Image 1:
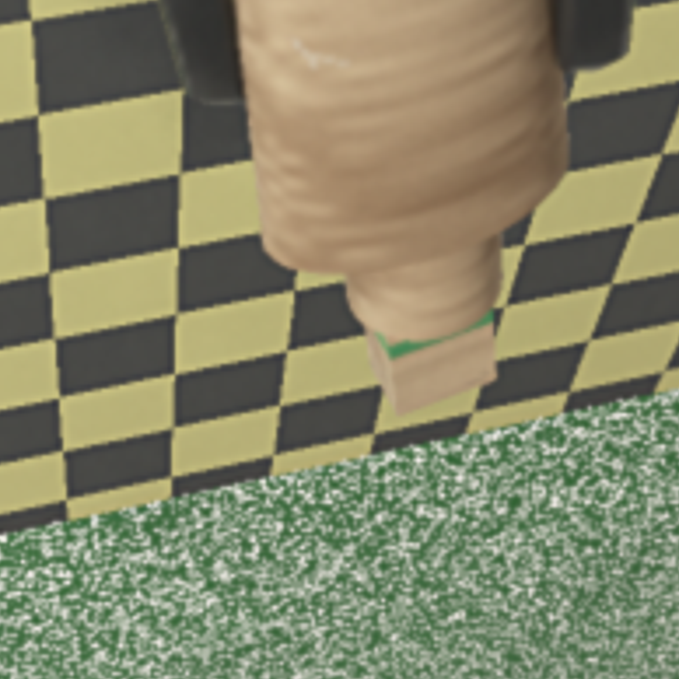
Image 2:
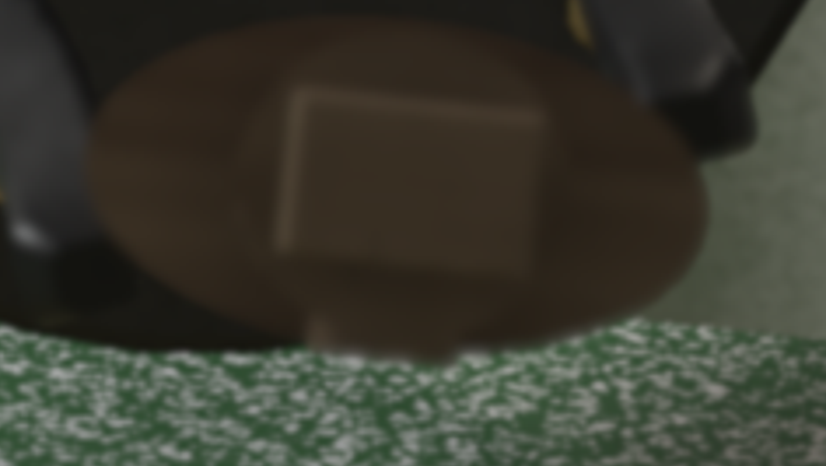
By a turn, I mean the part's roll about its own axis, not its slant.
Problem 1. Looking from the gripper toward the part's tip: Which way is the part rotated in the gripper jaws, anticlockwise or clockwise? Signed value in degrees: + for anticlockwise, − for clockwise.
+20
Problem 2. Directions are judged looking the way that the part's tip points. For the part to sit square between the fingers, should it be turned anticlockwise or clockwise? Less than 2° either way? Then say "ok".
clockwise
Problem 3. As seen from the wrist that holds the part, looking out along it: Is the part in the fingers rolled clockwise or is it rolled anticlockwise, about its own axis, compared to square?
anticlockwise
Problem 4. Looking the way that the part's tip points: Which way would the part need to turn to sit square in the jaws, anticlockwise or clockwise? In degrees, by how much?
20° clockwise
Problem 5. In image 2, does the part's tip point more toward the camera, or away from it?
toward
